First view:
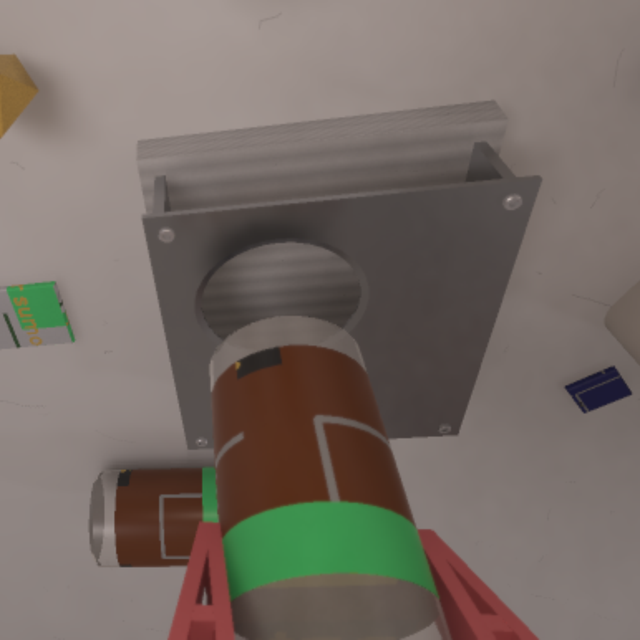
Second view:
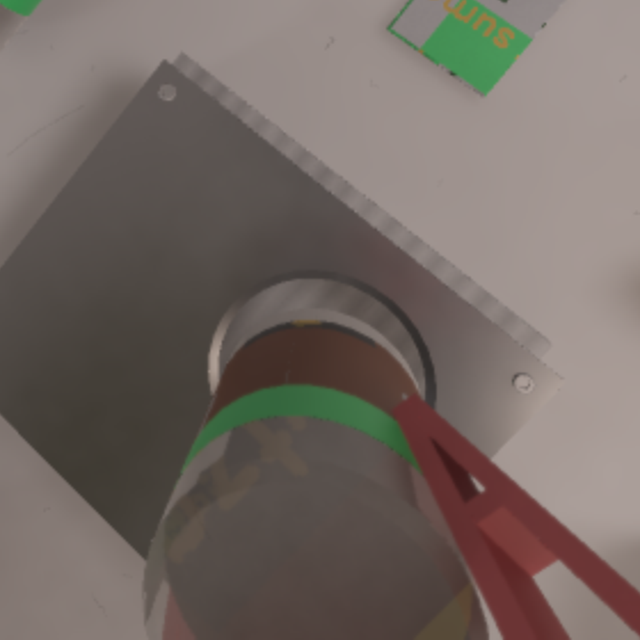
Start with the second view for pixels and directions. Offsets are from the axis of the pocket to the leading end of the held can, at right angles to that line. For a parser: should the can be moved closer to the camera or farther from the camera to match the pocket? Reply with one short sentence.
It should be moved farther from the camera.
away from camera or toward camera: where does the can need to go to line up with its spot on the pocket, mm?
away from camera, 2.0 mm
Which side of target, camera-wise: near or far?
Near.
